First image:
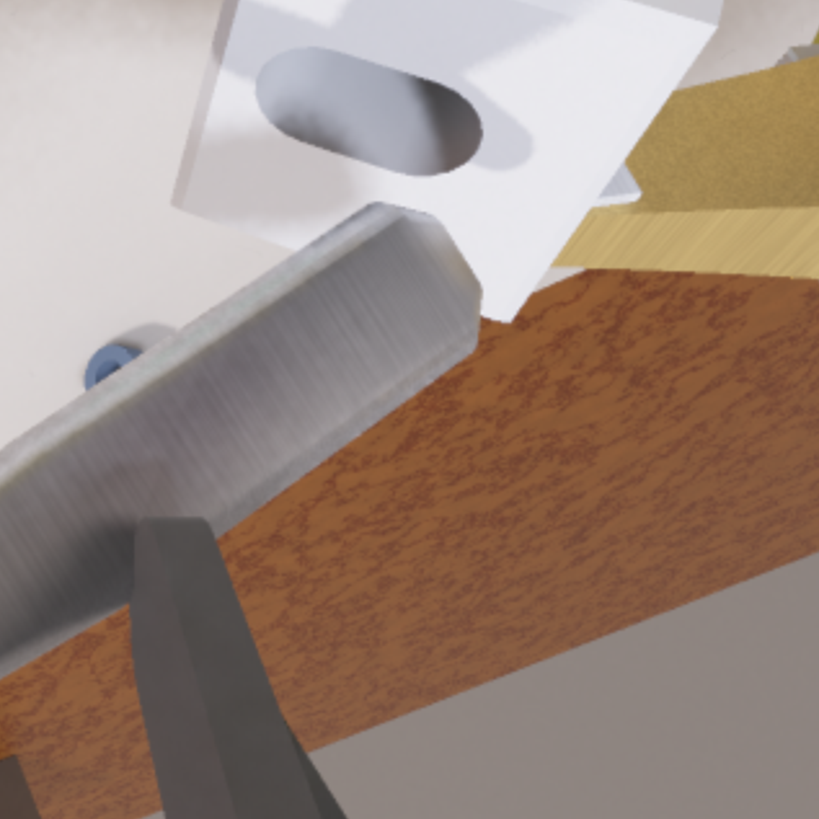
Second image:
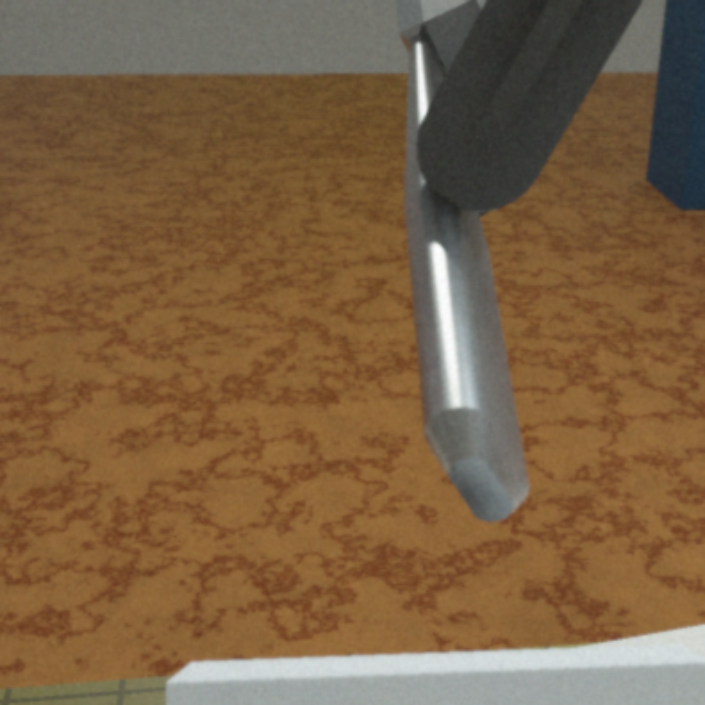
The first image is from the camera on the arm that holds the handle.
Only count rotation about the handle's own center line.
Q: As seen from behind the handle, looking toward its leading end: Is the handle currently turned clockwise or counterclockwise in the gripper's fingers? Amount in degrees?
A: 24° clockwise
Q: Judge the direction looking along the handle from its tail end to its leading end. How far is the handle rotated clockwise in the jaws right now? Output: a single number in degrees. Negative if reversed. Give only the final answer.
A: 24
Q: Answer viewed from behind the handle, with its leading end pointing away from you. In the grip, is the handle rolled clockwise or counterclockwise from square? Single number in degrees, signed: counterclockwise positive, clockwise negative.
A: -24
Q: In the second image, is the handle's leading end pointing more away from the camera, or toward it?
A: toward
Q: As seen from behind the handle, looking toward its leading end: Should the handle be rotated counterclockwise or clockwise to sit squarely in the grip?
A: counterclockwise
